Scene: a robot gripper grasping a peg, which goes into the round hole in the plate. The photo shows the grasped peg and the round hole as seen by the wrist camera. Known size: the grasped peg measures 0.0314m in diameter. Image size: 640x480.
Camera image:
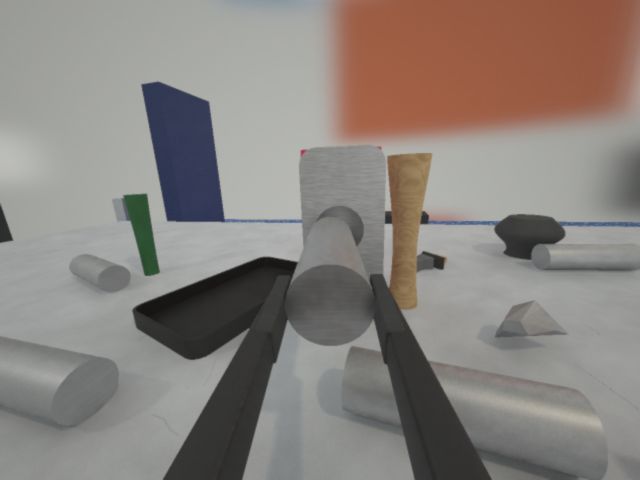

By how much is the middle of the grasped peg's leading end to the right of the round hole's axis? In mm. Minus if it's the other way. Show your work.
Tip at (330, 238), round hole at (339, 230)
Gap along the axis ≈ 8.4 mm
Pushed straight in, it lands at (330, 235)
Its miss has a component of 8.9 px left
Scale that way ≈ 1.33 px/mm
Offset = 8.9 / 1.33 = 6.7 mm
Answer: -6.7
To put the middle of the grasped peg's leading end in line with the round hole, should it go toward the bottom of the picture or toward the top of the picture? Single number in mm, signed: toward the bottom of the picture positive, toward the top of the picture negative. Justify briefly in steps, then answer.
Tip at (330, 238), round hole at (339, 230)
Gap along the axis ≈ 8.4 mm
Pushed straight in, it lands at (330, 235)
Its miss has a component of 5.2 px toward the bottom of the picture
Scale that way ≈ 1.3 px/mm
Offset = 5.2 / 1.3 = 4.0 mm
Answer: -4.0
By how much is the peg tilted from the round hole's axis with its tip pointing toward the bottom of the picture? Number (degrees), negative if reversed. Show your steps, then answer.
Tip at (330, 238)
50 mm back along its center line: (330, 261)
If it were straight, that would be at (330, 261)
The difference has a component of 0.0 px toward the top of the picture
At about 1.79 px/mm, that's 0.0 / 1.79 = 0.0 mm
Its rear end leans asin(0.0 / 50) = 0° that way
Answer: 0
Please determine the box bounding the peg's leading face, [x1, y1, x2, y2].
[308, 216, 351, 258]
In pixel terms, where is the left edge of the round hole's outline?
(314, 230)
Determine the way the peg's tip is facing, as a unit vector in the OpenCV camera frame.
[0.04, -0.25, 0.97]
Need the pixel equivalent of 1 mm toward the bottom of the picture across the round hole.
1.3
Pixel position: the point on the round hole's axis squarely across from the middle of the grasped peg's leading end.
(339, 232)
